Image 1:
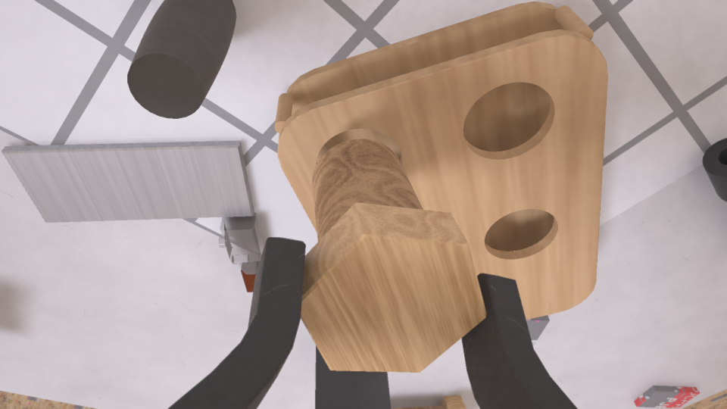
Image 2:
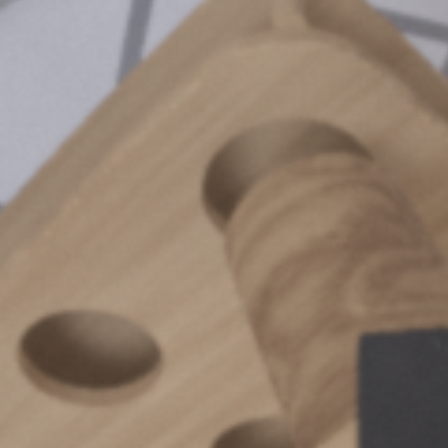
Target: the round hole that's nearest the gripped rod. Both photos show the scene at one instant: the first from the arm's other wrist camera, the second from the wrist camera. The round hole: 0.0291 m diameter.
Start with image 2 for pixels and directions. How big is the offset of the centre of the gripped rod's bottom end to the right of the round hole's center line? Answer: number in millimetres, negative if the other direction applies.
3.0
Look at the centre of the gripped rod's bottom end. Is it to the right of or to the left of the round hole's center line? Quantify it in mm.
Right, 3.0 mm
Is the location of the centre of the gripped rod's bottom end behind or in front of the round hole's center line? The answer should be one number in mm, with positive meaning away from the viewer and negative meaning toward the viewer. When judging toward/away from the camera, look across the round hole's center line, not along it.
-2.7
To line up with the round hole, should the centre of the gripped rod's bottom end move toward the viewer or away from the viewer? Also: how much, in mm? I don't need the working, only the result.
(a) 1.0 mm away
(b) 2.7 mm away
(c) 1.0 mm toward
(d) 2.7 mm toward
b
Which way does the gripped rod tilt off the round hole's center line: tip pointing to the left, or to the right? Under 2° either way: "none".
Left
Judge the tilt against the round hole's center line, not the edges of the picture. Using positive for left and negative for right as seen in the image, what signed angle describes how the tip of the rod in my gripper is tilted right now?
12.8°
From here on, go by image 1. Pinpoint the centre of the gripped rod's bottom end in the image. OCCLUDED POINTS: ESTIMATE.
(357, 178)
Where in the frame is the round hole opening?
(359, 165)
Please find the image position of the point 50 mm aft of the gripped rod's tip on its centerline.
(386, 282)
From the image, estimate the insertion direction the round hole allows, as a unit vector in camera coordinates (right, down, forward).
[-0.06, -0.68, 0.73]
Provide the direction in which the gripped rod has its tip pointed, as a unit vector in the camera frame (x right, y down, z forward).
[-0.14, -0.51, 0.85]
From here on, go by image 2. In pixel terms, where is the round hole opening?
(290, 191)
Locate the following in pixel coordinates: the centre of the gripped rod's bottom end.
(313, 224)
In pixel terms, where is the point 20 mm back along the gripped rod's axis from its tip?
(357, 314)
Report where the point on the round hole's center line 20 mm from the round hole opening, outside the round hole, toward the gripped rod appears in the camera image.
(298, 277)
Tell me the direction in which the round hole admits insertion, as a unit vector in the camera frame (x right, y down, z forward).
[-0.15, -0.75, 0.64]
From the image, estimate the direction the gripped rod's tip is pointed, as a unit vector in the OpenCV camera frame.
[-0.36, -0.70, 0.61]
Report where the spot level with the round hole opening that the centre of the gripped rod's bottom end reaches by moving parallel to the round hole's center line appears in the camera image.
(307, 176)
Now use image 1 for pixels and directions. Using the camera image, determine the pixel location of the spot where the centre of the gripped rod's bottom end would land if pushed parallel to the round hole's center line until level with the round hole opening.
(355, 156)
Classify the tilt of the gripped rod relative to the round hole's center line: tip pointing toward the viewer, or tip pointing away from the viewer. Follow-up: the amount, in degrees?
Away, 11.6°
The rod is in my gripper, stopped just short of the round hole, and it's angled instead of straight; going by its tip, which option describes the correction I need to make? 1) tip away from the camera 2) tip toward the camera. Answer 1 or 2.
2
